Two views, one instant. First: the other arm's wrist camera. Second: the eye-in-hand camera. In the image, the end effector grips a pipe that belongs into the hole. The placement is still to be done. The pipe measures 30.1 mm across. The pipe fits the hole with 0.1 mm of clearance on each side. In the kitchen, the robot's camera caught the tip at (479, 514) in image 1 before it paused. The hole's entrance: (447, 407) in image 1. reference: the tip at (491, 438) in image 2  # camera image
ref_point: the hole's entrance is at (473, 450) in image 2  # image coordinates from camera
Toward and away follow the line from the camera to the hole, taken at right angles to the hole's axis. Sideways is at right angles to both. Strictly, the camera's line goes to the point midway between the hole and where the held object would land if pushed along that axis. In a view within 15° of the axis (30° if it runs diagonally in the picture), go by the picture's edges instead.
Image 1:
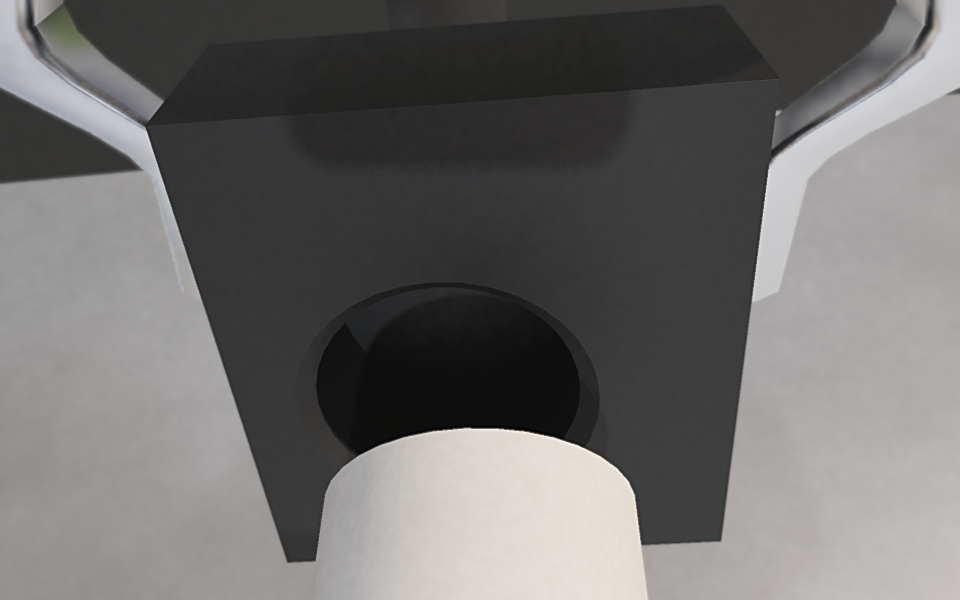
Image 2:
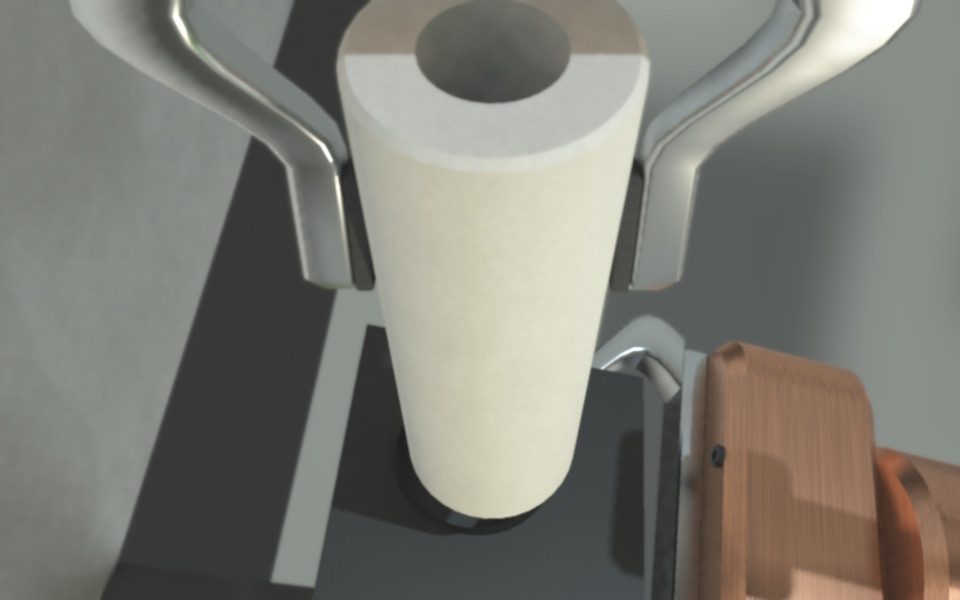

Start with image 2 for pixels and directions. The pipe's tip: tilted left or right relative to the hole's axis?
right
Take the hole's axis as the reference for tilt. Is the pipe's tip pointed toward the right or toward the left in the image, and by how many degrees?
Toward the right, 12°
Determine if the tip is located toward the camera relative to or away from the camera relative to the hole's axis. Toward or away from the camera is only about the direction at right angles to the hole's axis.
toward
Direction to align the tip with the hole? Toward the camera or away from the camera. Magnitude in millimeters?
3.3 mm away
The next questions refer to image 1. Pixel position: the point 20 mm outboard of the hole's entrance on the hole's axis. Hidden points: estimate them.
(440, 551)
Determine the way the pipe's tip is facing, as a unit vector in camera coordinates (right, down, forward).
[0.01, -0.75, 0.67]
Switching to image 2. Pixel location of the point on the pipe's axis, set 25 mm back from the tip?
(491, 372)
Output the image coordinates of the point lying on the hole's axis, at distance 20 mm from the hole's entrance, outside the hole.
(496, 410)
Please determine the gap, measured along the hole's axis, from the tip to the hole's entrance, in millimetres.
15.9
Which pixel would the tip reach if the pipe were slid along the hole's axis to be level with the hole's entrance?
(473, 467)
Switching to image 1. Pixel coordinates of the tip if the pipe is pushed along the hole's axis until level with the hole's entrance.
(480, 403)
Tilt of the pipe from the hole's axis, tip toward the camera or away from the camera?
toward
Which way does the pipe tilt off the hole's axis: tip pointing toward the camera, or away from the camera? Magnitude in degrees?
13° toward
